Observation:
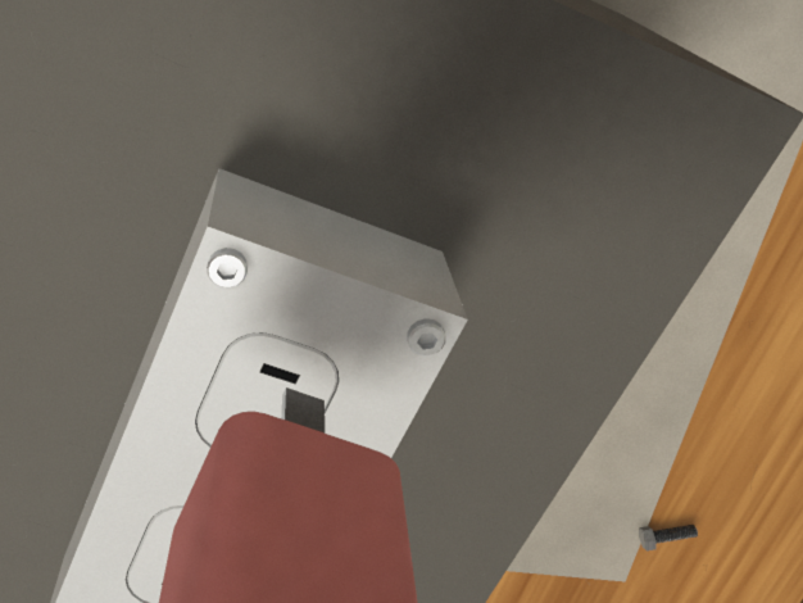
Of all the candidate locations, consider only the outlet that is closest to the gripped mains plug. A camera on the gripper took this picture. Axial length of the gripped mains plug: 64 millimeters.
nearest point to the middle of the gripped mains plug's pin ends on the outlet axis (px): x=264, y=473
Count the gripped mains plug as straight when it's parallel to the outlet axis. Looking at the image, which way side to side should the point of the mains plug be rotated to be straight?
Left
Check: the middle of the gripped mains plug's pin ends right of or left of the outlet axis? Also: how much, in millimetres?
4 mm right
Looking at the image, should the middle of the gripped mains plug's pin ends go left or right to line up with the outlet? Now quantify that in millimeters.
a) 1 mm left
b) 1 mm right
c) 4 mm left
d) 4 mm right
c
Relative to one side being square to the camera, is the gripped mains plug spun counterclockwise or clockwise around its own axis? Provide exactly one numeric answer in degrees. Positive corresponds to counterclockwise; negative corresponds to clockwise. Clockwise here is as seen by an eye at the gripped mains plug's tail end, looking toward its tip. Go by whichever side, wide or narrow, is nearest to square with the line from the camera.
-20
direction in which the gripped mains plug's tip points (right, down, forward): [-0.02, -0.41, 0.91]
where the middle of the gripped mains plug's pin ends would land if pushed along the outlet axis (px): x=287, y=359
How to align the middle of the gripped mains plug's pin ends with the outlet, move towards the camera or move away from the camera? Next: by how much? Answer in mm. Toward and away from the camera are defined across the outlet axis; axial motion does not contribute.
9 mm away
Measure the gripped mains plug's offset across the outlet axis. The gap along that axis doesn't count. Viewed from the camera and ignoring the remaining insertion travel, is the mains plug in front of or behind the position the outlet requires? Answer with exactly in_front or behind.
in_front
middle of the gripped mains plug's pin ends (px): x=287, y=427
